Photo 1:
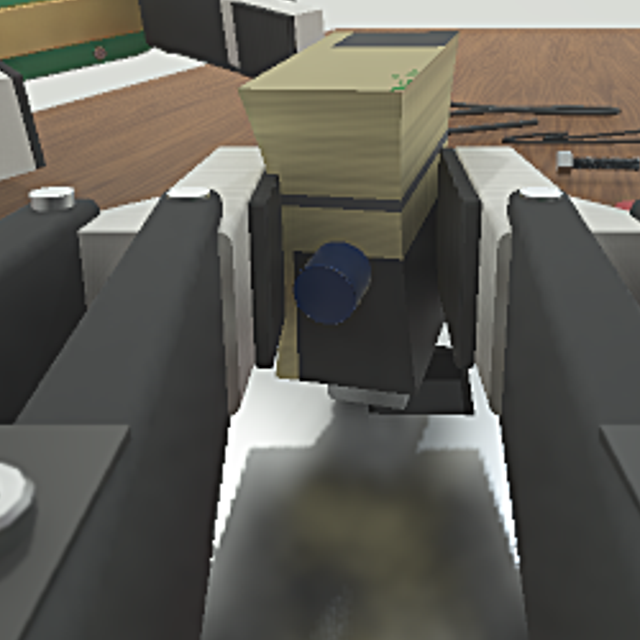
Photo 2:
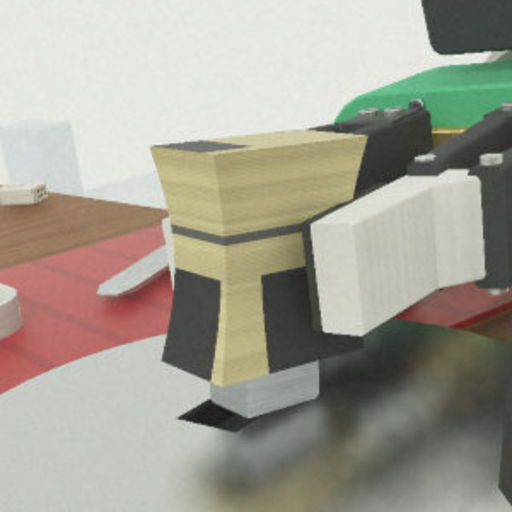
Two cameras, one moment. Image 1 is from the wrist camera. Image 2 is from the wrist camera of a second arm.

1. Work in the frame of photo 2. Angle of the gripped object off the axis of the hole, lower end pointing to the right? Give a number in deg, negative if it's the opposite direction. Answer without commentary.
-6
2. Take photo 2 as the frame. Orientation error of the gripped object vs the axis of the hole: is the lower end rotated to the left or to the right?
Left
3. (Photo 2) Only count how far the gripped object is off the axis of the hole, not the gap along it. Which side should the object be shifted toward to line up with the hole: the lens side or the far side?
the far side
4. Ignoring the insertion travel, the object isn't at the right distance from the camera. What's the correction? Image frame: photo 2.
Move it farther from the camera.
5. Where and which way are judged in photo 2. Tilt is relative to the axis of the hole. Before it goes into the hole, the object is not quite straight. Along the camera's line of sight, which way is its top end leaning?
Away from the camera
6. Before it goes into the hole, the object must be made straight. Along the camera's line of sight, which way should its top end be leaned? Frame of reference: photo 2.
Toward the camera
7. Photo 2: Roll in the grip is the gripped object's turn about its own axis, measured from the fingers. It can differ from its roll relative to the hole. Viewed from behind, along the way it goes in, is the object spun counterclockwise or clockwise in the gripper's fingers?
clockwise
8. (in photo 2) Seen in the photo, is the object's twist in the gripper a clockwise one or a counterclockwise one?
It's a clockwise twist.
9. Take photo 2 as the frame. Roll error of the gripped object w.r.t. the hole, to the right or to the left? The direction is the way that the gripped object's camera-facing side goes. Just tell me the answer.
Left
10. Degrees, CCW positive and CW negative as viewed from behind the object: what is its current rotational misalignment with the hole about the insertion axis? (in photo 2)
-14°
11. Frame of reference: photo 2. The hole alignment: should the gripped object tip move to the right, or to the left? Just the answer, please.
Left
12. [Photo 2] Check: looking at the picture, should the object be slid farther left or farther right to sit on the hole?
Farther left
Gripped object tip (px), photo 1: [382, 371]
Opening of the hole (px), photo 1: [420, 377]
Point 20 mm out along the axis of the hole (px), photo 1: [420, 272]
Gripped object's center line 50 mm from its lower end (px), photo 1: [364, 92]
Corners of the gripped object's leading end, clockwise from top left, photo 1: [364, 339], [429, 346], [404, 409], [331, 399]
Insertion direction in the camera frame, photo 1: [0.02, 0.95, 0.30]
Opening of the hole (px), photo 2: [239, 404]
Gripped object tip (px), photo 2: [264, 400]
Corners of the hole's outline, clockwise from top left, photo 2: [180, 417], [243, 381], [296, 391], [234, 430]
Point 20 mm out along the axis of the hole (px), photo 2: [227, 319]
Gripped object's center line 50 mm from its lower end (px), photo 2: [260, 168]
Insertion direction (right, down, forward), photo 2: [0.13, 0.91, 0.39]
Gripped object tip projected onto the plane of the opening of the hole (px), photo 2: [265, 407]
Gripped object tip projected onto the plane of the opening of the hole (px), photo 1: [382, 380]
